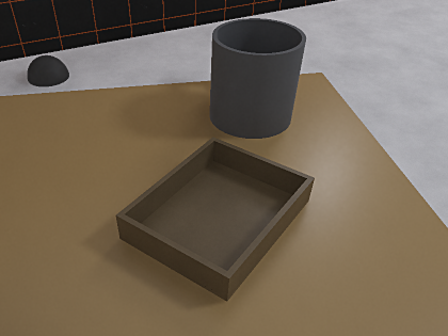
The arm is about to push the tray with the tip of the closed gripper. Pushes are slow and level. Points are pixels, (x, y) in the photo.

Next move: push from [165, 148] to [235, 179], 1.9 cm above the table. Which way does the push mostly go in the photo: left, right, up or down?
right

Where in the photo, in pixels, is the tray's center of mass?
[218, 212]

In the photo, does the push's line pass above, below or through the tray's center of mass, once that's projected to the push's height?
Above it

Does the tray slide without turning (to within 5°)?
No.
